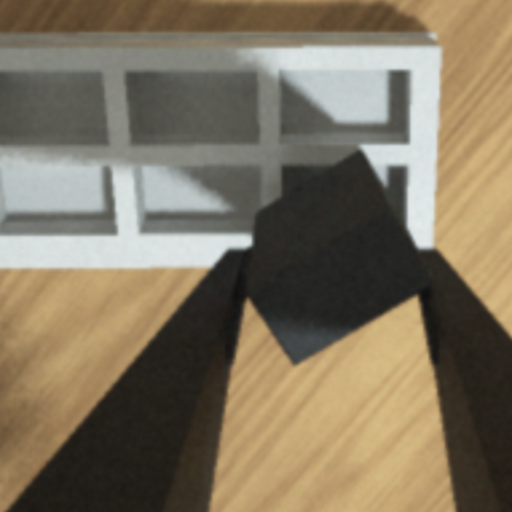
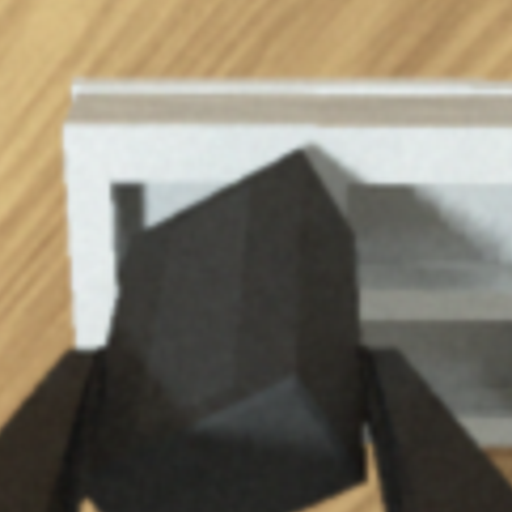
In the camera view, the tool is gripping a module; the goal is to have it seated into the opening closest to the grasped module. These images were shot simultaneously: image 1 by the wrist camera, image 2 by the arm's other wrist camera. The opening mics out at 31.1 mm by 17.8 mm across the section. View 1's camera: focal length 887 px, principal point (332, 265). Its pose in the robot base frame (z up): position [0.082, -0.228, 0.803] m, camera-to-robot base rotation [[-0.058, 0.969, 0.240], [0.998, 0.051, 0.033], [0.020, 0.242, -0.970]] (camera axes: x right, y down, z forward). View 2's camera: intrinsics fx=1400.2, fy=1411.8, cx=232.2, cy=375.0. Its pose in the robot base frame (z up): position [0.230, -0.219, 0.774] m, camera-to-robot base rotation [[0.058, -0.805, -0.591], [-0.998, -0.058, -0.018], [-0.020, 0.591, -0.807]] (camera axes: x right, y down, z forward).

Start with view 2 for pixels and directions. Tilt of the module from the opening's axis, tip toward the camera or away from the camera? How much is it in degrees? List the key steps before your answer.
Tip at (242, 233)
50 mm back along its center line: (225, 422)
If it were straight, that would be at (236, 394)
The difference has a component of 29.7 px away from the camera
At about 7.15 px/mm, that's 29.7 / 7.15 = 4.2 mm
Its rear end leans asin(4.2 / 50) = 5° that way, so its tip points toward the camera
Answer: Toward, 5°

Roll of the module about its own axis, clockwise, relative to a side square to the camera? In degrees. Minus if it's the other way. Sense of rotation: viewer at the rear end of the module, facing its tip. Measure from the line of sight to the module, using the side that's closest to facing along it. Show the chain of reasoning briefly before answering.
Across its tip, its midline runs from (164, 274) to (323, 191)
Square to the camera, that would run from (150, 225) to (334, 242)
So it's rolled about 36° counterclockwise
Answer: -36

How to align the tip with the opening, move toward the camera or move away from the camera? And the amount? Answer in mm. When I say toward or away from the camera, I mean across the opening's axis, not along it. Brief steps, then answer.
View 2: tip at (242, 233), opening at (212, 236)
View 1: tip at (326, 208), opening at (344, 199)
Let g be the gap along the axis, d the offset away from view 2's camera, and s the offset to the right in view 2
s ≈ 4.6 mm
In view 2 it looks -0.8 mm out along the axis: 0.39 g + 0.92 d - 0.02 s = -0.8
In view 1 it looks 1.6 mm out along the axis: 0.3 g - 0.94 d - 0.16 s = 1.6
Solving: g = 2.3 mm, d = -1.7 mm
Answer: Away, 1.7 mm

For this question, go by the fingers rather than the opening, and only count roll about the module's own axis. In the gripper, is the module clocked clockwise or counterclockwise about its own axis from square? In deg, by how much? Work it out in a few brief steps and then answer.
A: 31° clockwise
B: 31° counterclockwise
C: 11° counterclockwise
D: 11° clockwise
Across its tip, its midline runs from (164, 274) to (323, 191)
Square in the fingers, that would run from (150, 231) to (335, 235)
So it's rolled about 31° counterclockwise
Answer: B

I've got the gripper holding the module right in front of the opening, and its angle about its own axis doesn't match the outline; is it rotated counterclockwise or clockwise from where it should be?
It's rotated 31° counterclockwise from where it should be.

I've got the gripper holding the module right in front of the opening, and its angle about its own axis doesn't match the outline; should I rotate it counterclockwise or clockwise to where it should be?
Rotate it 31° clockwise.
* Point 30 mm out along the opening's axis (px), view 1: (349, 241)
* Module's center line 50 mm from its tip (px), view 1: (337, 268)
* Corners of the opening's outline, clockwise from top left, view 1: (281, 165), (408, 164), (406, 233), (282, 234)
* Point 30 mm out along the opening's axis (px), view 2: (205, 323)
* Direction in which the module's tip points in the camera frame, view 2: [0.05, -0.55, 0.84]
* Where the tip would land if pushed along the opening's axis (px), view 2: (242, 228)
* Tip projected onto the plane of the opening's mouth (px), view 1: (326, 205)

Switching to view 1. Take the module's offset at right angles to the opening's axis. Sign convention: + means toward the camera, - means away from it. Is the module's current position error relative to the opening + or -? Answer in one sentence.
The error is -.

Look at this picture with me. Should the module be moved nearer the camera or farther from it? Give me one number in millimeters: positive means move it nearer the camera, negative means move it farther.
+1.1 mm

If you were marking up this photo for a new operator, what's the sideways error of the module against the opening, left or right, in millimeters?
Left, 4.7 mm

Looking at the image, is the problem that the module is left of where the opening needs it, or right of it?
It's left of it.
